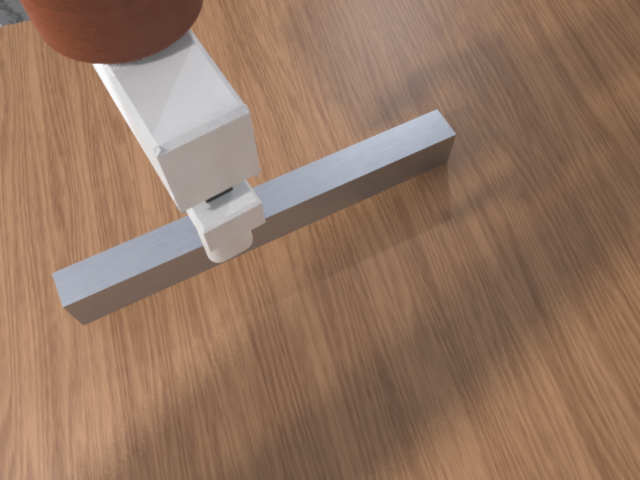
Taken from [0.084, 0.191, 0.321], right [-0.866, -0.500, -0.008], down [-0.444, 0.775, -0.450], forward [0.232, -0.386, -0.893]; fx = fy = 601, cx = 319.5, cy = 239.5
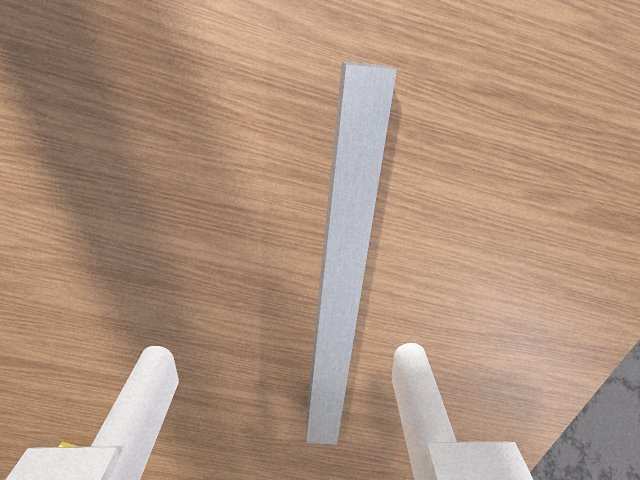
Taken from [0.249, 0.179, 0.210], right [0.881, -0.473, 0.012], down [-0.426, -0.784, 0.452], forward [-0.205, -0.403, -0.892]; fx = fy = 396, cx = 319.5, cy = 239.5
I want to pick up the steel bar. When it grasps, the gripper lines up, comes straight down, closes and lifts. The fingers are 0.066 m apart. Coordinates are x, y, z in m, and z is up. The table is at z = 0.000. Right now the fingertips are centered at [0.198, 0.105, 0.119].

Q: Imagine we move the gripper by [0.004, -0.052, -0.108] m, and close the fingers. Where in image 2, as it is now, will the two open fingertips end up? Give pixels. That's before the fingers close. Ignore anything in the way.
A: [292, 288] and [402, 287]

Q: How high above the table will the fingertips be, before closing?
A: 0.011 m

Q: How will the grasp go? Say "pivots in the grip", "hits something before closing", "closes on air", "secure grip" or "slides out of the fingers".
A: secure grip

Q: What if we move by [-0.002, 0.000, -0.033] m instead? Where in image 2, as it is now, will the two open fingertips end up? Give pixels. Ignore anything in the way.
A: [200, 304] and [373, 303]

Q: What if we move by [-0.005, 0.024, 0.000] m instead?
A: [111, 317] and [344, 314]

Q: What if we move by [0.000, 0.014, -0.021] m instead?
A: [170, 292] and [364, 290]
